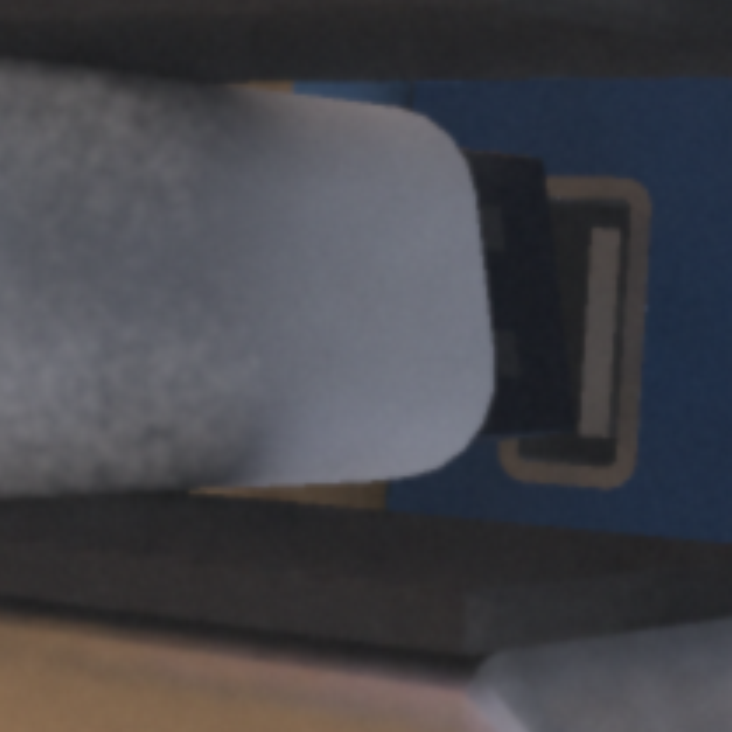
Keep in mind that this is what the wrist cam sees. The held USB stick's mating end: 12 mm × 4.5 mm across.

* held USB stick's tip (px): (514, 301)
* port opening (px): (573, 331)
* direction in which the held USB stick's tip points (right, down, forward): [0.67, 0.00, 0.74]
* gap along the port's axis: 8.6 mm
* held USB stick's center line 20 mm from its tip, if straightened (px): (287, 283)
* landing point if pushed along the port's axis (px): (596, 307)
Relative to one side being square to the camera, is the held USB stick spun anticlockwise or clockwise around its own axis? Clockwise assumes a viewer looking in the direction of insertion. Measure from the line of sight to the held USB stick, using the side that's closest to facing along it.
anticlockwise
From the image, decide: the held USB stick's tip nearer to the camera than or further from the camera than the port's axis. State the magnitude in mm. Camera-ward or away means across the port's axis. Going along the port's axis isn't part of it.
1.0 mm nearer
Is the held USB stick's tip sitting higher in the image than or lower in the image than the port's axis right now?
higher
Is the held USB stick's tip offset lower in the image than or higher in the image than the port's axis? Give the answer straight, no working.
higher
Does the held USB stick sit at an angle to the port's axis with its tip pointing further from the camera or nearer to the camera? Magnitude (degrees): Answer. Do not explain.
2° nearer
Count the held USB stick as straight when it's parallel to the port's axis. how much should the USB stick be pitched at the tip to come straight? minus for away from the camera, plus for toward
-2°
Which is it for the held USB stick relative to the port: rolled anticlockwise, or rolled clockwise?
anticlockwise
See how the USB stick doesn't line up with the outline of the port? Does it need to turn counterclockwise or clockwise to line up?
clockwise
